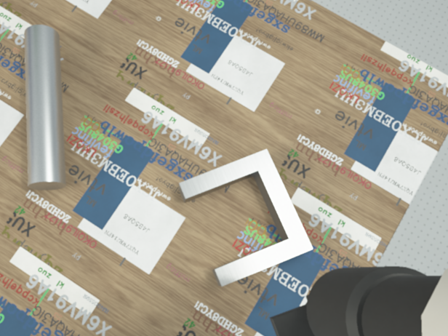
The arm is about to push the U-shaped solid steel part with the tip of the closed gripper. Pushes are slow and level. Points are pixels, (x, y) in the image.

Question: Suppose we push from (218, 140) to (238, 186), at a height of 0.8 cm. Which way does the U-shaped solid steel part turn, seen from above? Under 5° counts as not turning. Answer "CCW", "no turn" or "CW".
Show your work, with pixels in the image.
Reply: In the image, it goes mostly down.
The center of mass is at (252, 213).
The push's line passes through the center of mass.
Pushing down, through the center of mass, slides it with almost no turn.
Answer: no turn
